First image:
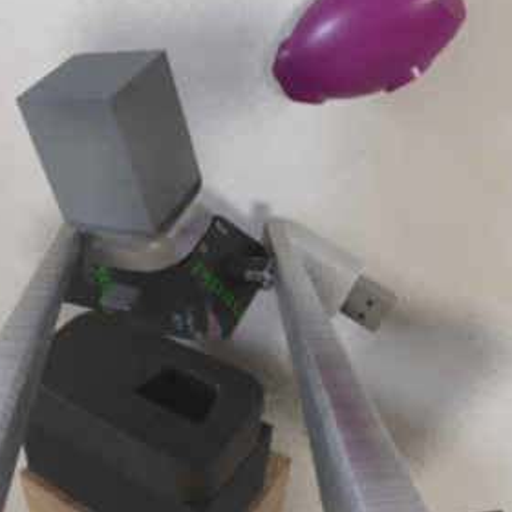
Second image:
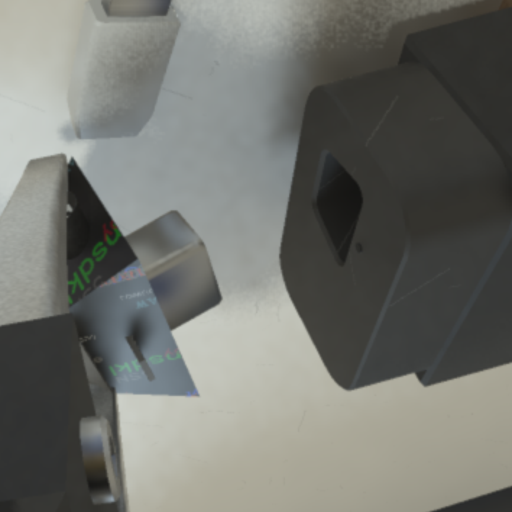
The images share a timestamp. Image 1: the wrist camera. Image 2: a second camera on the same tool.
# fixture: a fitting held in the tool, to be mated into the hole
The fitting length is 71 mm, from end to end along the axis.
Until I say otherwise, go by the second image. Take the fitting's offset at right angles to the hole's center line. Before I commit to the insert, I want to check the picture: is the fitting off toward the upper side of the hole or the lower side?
It's off toward the lower side in the picture.

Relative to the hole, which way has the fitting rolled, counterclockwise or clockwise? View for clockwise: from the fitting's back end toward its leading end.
counterclockwise

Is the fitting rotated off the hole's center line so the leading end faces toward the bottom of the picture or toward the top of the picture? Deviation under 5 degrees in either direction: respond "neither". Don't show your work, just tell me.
up

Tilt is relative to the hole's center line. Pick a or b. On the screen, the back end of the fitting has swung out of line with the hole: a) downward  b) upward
a

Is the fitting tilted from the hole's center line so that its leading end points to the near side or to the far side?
near side

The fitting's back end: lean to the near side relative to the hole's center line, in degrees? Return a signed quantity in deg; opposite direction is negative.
-3
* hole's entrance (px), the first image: (180, 391)
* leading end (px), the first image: (174, 317)
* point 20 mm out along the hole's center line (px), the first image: (181, 341)
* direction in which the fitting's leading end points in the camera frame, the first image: [0.27, 0.86, 0.43]
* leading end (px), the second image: (198, 251)
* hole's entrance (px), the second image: (334, 205)
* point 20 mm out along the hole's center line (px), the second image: (238, 231)
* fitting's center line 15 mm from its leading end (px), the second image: (133, 288)
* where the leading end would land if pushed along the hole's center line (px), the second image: (335, 214)
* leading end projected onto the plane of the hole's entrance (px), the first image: (173, 391)
